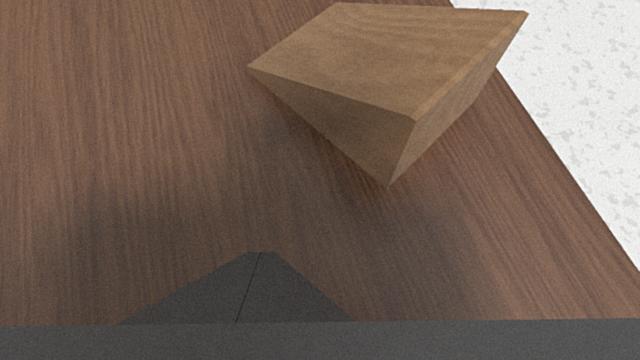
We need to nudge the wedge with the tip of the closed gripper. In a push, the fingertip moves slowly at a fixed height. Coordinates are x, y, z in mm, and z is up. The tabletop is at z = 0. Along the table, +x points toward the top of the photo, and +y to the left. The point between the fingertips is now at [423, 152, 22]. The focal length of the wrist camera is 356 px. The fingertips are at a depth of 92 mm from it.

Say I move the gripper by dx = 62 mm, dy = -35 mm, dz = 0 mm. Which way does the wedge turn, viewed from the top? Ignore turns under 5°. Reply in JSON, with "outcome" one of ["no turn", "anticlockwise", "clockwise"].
{"outcome": "no turn"}

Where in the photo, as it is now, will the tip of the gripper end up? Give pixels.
[379, 73]
